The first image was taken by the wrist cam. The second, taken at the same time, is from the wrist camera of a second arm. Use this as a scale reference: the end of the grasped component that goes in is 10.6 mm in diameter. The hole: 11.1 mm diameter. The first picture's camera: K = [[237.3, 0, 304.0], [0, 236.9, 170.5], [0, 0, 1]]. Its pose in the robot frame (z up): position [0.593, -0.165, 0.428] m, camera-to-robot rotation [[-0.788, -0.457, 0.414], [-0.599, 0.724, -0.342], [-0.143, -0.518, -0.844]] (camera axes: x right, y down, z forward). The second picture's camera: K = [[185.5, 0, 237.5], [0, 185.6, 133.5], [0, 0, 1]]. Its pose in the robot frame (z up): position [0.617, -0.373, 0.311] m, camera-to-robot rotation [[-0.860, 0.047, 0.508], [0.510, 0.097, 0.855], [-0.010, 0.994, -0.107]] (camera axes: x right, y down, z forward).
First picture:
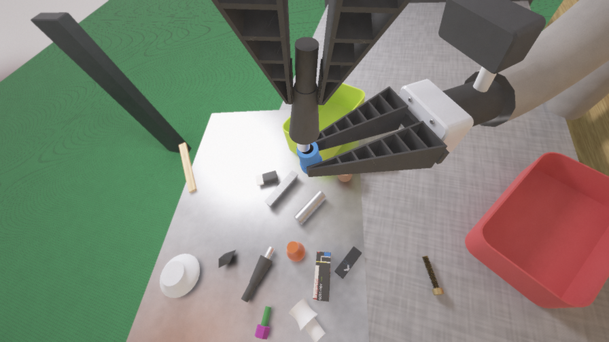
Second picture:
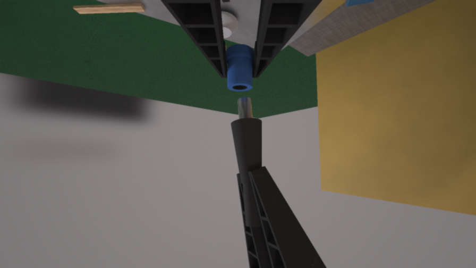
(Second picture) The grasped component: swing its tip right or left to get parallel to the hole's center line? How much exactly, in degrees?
4° right
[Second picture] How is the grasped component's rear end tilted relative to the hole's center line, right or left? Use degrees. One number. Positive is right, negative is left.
4
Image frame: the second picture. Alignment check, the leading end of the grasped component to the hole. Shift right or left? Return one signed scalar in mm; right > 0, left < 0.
-3
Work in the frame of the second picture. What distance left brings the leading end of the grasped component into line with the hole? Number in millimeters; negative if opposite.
3
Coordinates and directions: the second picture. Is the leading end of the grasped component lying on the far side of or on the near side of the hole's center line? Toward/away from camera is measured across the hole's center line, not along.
Far side
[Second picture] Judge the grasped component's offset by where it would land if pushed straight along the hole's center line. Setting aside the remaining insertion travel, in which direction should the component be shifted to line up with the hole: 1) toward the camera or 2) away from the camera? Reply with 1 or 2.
1
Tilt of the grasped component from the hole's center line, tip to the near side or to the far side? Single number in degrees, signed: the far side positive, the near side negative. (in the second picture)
11
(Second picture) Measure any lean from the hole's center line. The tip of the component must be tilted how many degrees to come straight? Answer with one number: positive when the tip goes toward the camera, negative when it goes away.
+11°
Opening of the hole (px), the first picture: (307,148)
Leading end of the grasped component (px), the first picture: (303,147)
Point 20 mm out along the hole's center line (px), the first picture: (302,134)
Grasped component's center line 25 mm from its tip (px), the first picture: (304,127)
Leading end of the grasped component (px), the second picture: (244,99)
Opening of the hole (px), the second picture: (239,87)
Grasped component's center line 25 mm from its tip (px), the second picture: (246,130)
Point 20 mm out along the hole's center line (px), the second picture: (239,113)
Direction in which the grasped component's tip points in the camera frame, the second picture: [-0.07, -0.97, 0.25]
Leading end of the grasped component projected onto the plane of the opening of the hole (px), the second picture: (244,88)
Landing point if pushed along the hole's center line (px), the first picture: (305,152)
